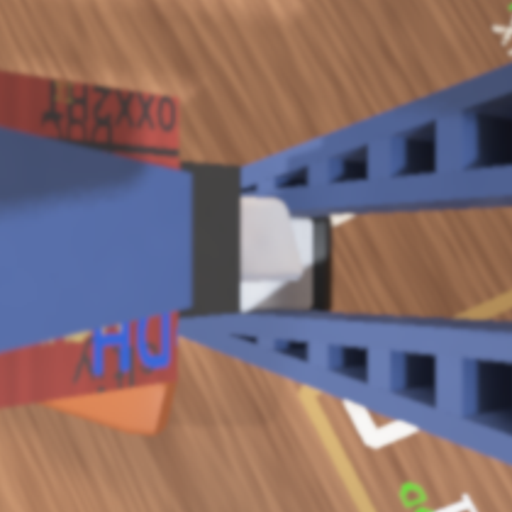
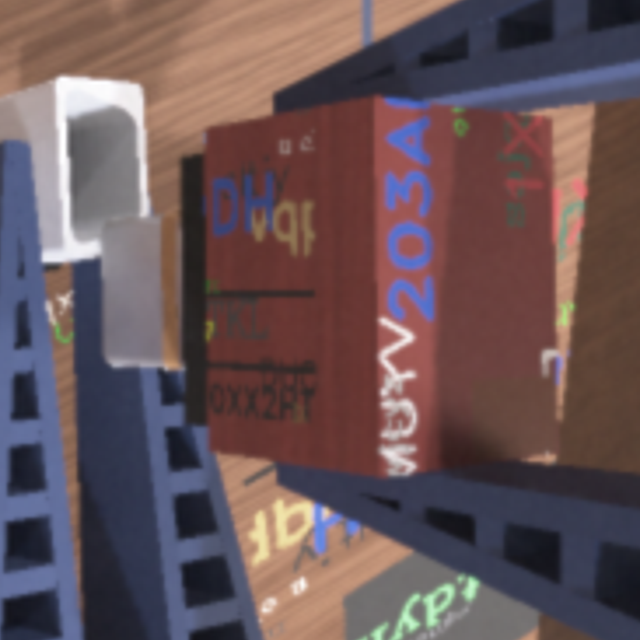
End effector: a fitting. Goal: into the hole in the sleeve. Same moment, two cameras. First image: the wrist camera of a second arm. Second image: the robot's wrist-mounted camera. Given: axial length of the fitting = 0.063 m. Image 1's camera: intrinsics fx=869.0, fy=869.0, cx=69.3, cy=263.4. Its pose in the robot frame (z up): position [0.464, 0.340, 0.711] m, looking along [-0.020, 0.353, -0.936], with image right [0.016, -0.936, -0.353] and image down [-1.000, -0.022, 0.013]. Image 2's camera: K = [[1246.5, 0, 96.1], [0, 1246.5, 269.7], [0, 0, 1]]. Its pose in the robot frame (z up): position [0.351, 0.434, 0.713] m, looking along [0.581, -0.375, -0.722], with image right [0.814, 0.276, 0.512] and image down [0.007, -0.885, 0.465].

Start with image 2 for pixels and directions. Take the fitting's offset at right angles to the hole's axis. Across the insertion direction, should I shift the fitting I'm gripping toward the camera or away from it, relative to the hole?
I should shift it toward the camera.
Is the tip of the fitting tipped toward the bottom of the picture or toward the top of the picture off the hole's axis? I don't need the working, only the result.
up
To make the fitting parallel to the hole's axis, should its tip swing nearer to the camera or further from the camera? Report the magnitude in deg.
nearer, 1.3°
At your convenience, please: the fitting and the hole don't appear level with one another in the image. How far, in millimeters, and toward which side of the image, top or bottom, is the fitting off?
Toward the bottom, 19.4 mm
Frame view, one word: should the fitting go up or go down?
up
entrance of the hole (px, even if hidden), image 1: [158, 263]
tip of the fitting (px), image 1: [244, 239]
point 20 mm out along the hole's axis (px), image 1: [63, 263]
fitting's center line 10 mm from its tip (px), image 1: [200, 239]
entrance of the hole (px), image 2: [104, 166]
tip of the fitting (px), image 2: [132, 291]
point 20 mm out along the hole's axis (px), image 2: [189, 148]
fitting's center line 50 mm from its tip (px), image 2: [380, 287]
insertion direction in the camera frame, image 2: [-0.58, 0.06, 0.81]
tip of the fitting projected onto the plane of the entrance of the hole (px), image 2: [130, 291]
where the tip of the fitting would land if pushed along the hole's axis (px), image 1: [247, 239]
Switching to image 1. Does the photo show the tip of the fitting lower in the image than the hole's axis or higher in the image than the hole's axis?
higher
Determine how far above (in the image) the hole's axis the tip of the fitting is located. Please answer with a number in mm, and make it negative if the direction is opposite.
+4.0
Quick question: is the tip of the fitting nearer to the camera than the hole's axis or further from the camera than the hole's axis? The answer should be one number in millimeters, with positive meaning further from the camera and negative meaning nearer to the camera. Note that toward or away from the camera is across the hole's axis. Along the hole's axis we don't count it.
-19.0
